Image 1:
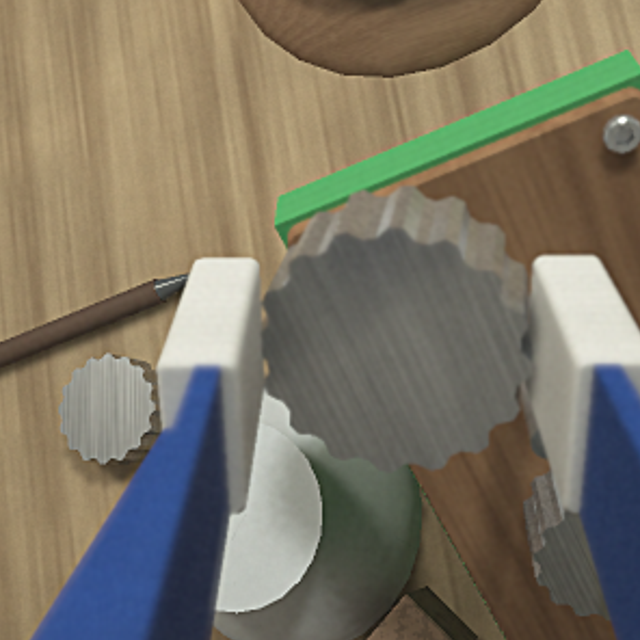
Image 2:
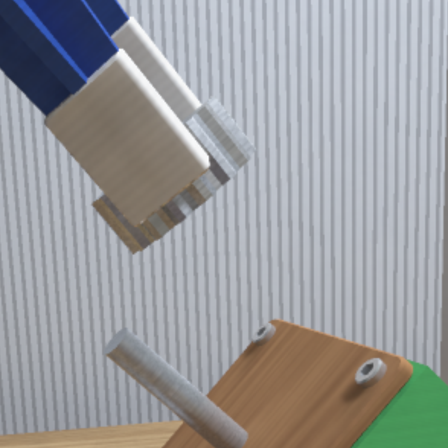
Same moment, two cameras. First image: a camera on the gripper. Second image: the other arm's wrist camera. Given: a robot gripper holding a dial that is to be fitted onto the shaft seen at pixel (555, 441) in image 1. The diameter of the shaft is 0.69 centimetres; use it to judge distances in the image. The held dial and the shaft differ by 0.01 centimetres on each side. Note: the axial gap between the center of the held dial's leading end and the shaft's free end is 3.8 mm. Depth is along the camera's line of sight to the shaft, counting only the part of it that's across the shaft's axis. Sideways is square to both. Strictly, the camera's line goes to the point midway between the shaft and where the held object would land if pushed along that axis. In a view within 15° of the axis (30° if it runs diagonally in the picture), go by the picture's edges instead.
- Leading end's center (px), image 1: [402, 305]
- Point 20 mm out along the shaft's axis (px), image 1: [582, 543]
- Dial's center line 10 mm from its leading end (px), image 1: [393, 342]
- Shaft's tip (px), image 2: [115, 340]
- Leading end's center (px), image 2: [192, 201]
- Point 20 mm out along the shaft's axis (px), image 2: [39, 275]
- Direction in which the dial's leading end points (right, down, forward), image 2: [0.65, 0.73, 0.19]
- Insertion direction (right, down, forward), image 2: [0.74, 0.61, 0.29]
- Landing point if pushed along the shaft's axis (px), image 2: [205, 214]
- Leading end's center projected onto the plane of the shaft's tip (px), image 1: [401, 290]

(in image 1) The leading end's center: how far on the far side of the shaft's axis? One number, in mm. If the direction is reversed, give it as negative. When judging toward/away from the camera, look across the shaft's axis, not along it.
-29.7

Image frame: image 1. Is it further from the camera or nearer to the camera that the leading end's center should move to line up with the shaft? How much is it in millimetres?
Further, 29.7 mm

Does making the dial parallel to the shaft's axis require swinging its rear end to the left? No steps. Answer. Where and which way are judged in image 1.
No

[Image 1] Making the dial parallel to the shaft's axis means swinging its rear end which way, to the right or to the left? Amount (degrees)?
Right, 7°

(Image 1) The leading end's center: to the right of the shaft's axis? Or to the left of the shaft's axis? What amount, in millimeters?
Left, 16.8 mm

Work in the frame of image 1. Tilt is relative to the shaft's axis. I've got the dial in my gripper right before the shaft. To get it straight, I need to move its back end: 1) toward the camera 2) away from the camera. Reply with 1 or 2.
2

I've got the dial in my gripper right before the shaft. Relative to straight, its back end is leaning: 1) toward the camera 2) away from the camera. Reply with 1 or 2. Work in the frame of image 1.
1

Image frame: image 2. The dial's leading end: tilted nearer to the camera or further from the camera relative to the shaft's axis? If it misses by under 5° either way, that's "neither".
Nearer

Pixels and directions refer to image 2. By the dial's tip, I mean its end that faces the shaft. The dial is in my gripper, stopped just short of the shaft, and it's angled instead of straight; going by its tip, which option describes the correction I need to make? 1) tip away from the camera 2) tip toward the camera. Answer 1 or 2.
1

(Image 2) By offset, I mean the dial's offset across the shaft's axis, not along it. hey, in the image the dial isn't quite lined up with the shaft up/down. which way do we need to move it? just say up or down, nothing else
down

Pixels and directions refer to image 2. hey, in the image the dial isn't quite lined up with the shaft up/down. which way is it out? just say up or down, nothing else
up
